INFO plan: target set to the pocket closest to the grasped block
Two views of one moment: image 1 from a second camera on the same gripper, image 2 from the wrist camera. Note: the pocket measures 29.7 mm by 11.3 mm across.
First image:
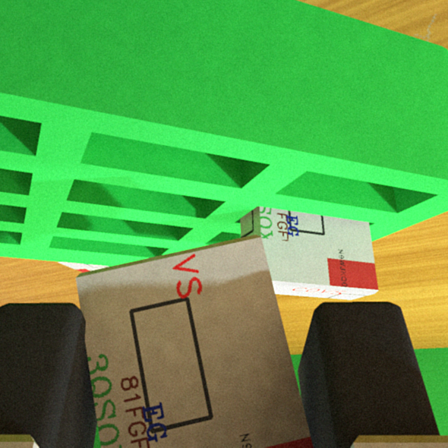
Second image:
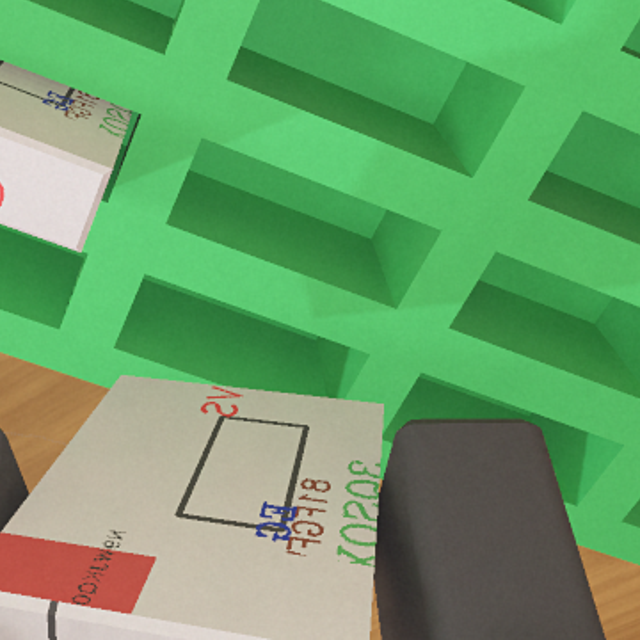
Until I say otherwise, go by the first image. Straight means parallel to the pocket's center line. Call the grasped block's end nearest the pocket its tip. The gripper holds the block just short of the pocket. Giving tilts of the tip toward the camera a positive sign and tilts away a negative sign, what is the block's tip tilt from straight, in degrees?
+9°
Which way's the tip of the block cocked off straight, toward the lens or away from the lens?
Toward
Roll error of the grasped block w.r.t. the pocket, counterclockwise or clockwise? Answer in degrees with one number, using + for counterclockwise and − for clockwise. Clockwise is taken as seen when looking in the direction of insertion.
23
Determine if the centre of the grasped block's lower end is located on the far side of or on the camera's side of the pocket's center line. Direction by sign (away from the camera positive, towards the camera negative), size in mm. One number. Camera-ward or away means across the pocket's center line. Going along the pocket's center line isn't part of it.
1.0
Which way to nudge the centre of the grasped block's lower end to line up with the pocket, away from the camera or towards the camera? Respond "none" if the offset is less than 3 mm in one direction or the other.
none
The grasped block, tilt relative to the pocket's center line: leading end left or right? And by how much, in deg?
13° left
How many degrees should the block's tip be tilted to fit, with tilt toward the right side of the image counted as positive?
13°
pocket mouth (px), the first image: (175, 163)
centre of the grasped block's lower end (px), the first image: (170, 256)
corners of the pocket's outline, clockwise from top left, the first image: (91, 132), (270, 164), (241, 188), (80, 163)
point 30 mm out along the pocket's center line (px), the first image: (170, 354)
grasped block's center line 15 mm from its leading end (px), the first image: (190, 355)
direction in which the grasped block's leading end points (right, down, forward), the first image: [-0.21, -0.95, 0.24]
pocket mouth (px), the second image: (241, 351)
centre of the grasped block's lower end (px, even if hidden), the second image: (248, 426)
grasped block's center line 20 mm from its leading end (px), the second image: (203, 546)
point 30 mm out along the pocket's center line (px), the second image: (247, 540)
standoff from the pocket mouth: 15.5 mm
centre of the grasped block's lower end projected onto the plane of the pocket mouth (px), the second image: (245, 344)
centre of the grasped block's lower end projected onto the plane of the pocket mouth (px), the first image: (173, 166)
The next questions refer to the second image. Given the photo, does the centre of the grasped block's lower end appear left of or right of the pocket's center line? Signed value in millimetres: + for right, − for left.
0.5
